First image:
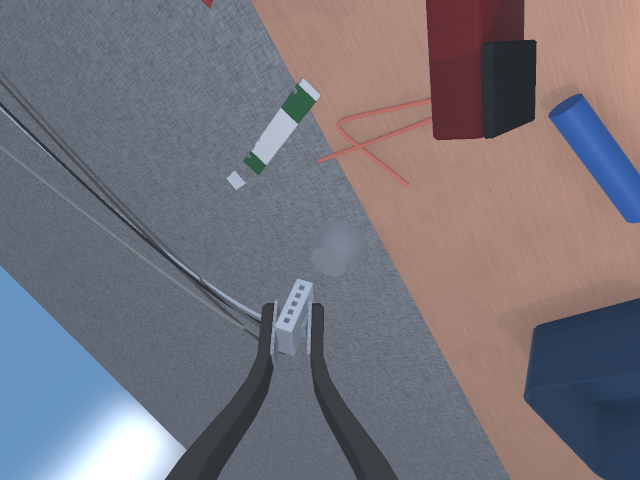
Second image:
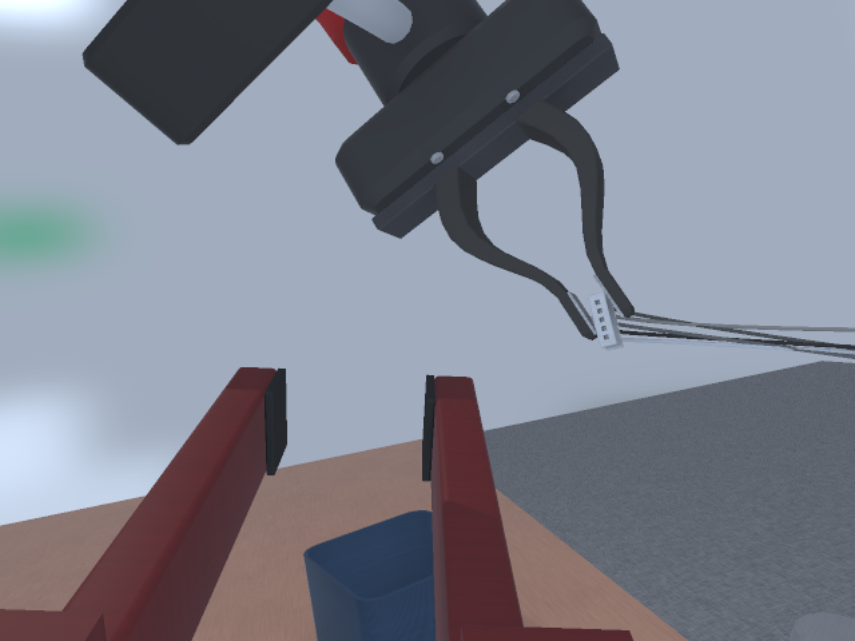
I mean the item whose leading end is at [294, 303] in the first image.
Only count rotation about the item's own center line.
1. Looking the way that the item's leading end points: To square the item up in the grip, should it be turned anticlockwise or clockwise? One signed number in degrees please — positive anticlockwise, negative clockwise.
-19
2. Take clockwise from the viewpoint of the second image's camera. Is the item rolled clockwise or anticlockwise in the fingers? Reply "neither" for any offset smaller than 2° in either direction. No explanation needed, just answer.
clockwise
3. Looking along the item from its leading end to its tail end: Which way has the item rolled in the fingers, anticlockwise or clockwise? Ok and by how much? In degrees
clockwise, 19°
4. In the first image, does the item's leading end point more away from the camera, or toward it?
toward
